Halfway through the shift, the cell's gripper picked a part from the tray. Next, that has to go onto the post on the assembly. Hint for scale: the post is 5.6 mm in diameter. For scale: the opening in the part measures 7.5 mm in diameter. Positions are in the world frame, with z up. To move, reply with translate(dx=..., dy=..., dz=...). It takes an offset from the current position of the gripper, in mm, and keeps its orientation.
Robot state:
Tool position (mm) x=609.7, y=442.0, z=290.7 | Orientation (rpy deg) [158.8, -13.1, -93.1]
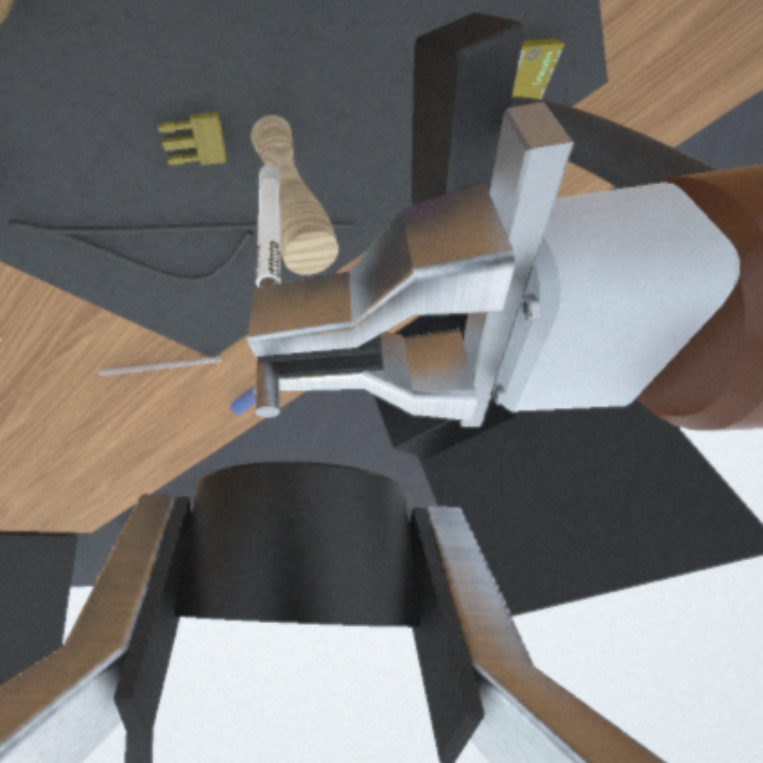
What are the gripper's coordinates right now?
x=609.7, y=442.0, z=290.7
